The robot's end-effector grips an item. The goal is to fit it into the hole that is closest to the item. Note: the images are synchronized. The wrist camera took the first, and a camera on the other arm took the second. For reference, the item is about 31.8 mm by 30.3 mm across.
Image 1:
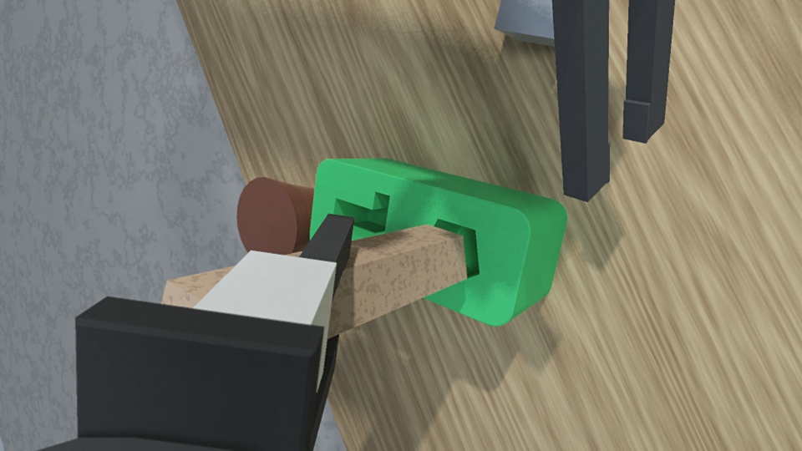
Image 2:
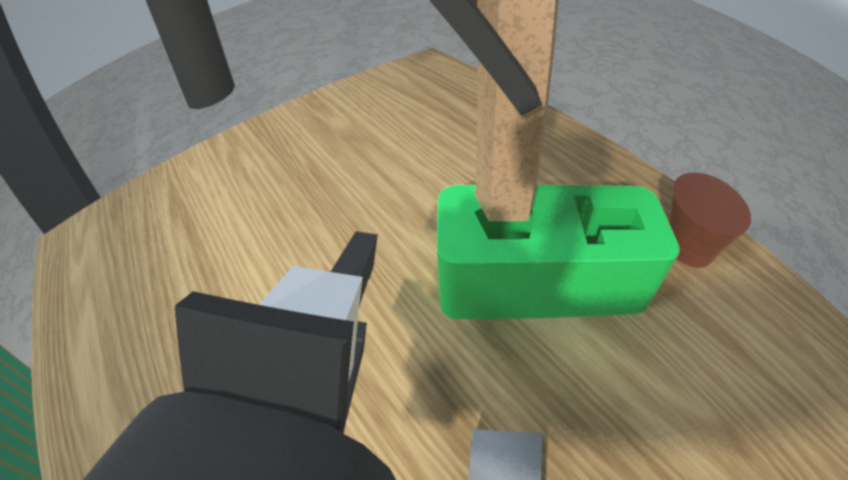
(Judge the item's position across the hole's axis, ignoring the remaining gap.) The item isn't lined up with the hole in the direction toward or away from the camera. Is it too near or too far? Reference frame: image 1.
Too near

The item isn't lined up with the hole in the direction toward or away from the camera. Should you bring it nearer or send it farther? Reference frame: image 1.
Farther
